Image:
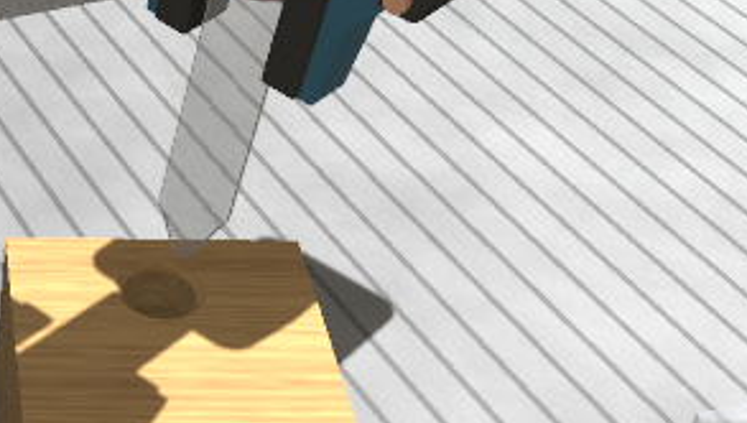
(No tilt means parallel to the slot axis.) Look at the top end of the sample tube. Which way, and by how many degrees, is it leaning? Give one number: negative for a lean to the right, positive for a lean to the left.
-3°
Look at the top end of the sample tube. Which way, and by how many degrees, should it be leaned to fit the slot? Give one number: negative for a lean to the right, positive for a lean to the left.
+3°
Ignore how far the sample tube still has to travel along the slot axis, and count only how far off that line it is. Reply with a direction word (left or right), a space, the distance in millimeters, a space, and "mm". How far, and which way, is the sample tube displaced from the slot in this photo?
right 3.2 mm
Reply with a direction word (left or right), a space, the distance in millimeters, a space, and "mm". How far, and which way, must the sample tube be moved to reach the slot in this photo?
left 3.2 mm
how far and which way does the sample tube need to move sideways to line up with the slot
3.2 mm left
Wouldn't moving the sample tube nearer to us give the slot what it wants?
Yes
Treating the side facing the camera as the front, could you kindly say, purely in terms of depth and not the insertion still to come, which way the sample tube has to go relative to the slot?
Toward the front
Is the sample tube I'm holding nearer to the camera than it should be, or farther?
It's farther than it should be.
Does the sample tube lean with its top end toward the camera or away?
toward
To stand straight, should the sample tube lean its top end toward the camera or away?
away
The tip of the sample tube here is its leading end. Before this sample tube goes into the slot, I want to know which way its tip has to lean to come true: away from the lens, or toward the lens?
Toward the lens
